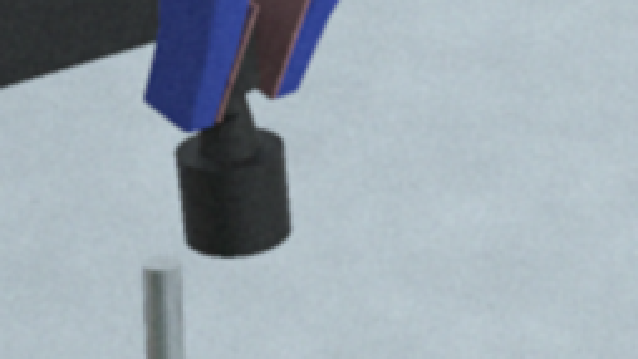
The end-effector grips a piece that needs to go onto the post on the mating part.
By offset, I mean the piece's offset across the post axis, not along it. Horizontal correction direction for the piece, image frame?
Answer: left

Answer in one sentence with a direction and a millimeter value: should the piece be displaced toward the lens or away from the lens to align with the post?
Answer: It should be displaced 12 mm away from the lens.

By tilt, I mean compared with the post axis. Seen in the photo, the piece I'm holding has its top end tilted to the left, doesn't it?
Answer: Yes

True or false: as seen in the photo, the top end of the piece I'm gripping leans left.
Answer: True

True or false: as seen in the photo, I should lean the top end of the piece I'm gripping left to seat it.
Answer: False

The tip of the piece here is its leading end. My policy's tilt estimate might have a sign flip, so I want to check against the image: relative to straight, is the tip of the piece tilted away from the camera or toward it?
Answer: The tip is tilted away from the camera.

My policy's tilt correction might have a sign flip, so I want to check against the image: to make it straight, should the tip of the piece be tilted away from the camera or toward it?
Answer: The tip should be tilted toward the camera.

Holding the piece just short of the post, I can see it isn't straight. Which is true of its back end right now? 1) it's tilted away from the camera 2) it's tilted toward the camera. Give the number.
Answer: 2
